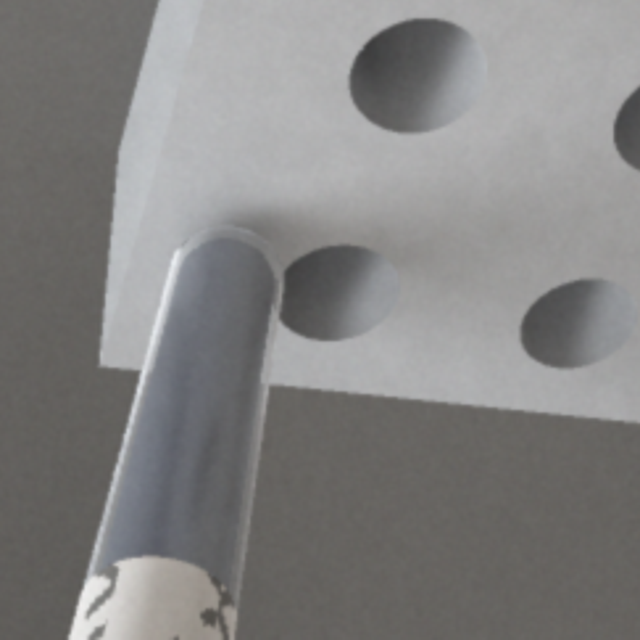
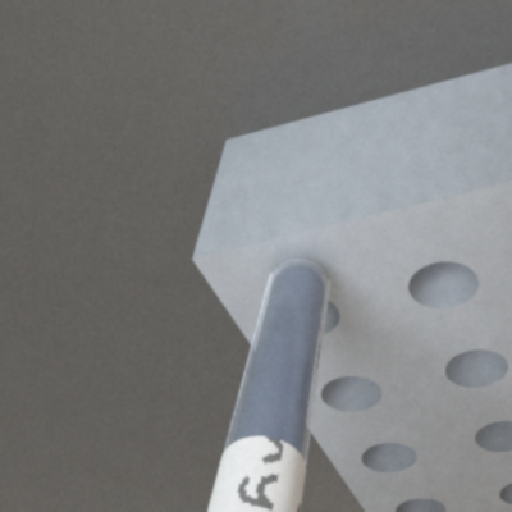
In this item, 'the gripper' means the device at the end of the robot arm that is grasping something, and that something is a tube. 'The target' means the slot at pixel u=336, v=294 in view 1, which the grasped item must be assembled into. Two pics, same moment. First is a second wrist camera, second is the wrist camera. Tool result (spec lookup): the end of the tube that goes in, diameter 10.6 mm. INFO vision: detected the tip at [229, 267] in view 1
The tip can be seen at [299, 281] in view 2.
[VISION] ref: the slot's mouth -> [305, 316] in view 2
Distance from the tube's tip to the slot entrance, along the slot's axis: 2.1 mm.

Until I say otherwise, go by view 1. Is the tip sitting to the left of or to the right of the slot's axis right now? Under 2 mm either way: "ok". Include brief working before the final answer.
Tip at [229, 267], slot at [336, 294]
Gap along the axis ≈ 2.1 mm
Pushed straight in, it lands at [228, 251]
Its miss has a component of 104.1 px to the left
Scale that way ≈ 10.35 px/mm
Offset = 104.1 / 10.35 = 10.1 mm
So: Left
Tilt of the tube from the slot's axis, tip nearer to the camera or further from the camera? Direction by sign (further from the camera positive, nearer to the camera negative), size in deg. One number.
4
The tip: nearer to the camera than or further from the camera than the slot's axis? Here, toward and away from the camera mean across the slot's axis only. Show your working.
View 1: tip at [229, 267], slot at [336, 294]
View 2: tip at [299, 281], slot at [305, 316]
Let g be the gap along the axis, d the offset away from view 1's camera, and s the offset to the right in view 1
s ≈ -10.1 mm
In view 1 it looks -3.9 mm out along the axis: 0.72 g + 0.69 d + 0.04 s = -3.9
In view 2 it looks -1.6 mm across the axis (right is positive): -0.73 d + 0.68 s = -1.6
Solving: g = 2.1 mm, d = -7.2 mm
So: Nearer
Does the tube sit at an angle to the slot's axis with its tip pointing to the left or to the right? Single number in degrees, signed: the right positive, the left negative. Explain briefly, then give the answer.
Tip at [229, 267]
30 mm back along its center line: [168, 562]
If it were straight, that would be at [238, 575]
The difference has a component of 67.7 px to the left
At about 14.27 px/mm, that's 67.7 / 14.27 = 4.7 mm
Its rear end leans asin(4.7 / 30) = 9° that way, so its tip points to the right
So: 9
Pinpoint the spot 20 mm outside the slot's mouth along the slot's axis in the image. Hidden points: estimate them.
[360, 474]
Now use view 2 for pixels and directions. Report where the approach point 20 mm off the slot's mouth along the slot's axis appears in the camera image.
[295, 424]
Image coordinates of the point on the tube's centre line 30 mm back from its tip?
[268, 439]
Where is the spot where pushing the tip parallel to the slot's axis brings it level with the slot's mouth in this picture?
[300, 271]
